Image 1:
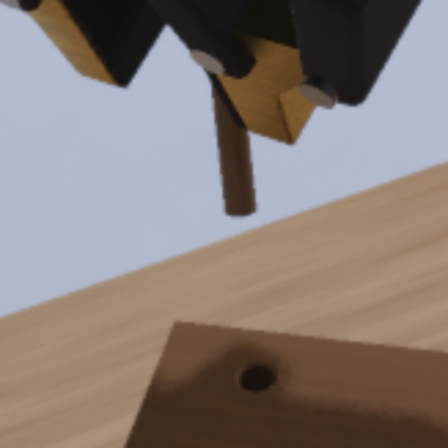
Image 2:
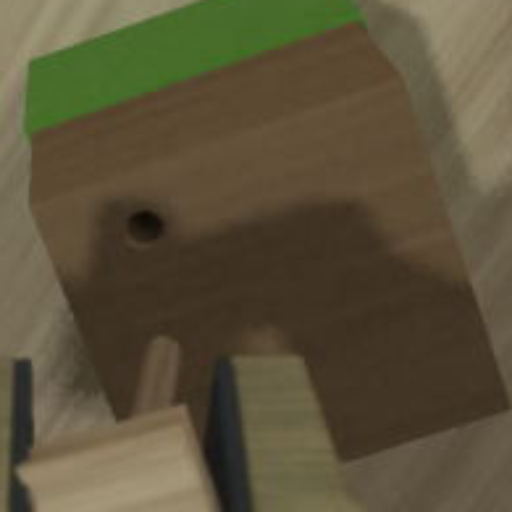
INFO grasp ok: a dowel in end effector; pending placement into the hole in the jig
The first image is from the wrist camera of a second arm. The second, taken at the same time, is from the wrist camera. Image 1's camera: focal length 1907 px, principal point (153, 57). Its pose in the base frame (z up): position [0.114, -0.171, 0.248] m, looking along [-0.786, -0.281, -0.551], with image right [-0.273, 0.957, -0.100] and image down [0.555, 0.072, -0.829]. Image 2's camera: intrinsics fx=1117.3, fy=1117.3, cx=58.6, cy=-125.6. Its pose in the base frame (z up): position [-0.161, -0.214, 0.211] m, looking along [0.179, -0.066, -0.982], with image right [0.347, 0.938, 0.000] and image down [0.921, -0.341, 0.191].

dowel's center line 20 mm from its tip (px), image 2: (147, 431)
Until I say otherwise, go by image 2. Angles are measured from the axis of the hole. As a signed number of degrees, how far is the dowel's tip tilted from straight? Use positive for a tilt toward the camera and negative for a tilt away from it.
-14°
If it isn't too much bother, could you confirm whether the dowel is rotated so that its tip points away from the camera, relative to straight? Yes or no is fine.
Yes
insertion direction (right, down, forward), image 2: [0.00, -0.19, 0.98]
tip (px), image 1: (240, 210)
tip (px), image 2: (163, 354)
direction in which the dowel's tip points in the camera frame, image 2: [0.17, 0.02, 0.98]
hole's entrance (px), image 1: (256, 376)
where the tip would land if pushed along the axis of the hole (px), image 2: (144, 229)
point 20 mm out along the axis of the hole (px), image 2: (156, 306)
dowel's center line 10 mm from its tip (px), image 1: (233, 141)
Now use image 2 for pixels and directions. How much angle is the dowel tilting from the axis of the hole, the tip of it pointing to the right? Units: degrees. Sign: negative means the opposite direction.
8
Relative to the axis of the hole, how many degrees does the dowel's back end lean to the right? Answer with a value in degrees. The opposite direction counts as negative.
-8
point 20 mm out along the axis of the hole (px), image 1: (246, 269)
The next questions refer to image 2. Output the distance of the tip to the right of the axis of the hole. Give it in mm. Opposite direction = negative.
0.0
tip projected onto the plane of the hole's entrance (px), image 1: (256, 375)
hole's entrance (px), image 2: (144, 229)
